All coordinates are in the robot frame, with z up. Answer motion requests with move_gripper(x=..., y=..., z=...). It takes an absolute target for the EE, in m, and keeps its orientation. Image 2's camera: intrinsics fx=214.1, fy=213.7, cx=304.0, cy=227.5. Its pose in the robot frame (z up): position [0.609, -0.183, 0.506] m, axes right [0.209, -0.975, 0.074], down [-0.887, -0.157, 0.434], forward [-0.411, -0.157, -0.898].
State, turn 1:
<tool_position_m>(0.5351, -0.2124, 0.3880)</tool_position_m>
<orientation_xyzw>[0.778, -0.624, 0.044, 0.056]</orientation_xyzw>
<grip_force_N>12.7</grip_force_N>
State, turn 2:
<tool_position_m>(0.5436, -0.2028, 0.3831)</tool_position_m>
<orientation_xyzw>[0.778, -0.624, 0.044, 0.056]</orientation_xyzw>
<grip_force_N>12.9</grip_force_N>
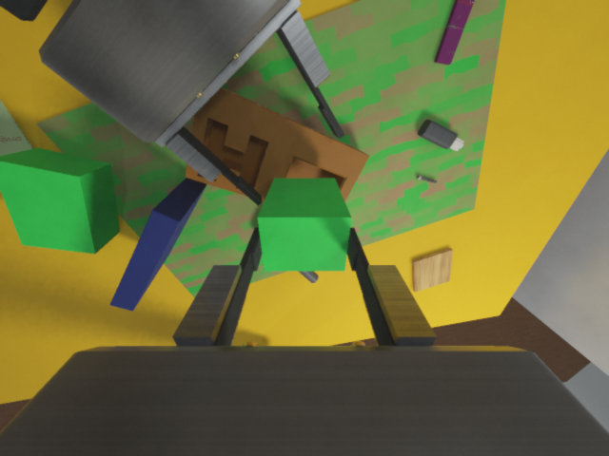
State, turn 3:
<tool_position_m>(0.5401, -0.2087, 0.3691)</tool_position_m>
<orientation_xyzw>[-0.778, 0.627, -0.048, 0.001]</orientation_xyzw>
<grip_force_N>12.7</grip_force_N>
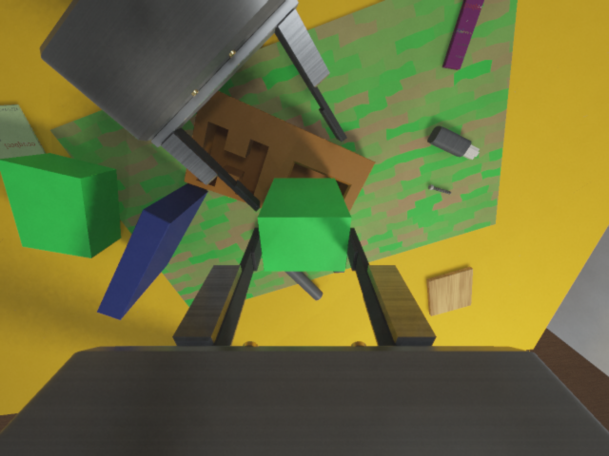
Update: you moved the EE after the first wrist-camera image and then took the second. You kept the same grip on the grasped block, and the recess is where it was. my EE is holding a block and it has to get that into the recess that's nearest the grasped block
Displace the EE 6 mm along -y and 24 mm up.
move_gripper(x=0.5401, y=-0.2147, z=0.3931)
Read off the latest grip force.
12.7 N
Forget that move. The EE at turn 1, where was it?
(0.5351, -0.2124, 0.3880)
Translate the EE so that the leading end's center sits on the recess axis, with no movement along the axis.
move_gripper(x=0.5452, y=-0.2180, z=0.3691)
